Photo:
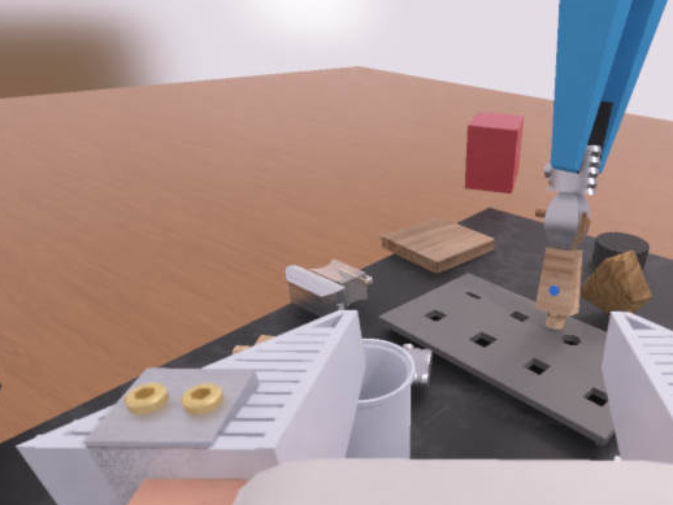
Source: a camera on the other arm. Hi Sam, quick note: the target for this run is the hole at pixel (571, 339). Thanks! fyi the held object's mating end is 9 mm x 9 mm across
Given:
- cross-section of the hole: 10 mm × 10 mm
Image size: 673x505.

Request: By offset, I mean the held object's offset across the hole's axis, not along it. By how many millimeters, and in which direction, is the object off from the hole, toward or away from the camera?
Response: 8 mm away from the camera
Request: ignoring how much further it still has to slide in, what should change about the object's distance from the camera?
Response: make it closer
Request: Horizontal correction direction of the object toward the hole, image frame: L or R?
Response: R
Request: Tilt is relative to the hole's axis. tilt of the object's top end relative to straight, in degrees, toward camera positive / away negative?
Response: -16°
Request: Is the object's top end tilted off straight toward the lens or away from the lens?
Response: Away from the lens, 16 degrees.
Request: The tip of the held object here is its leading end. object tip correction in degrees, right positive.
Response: -3
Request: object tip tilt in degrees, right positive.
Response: 3
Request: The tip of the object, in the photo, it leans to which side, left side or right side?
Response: right
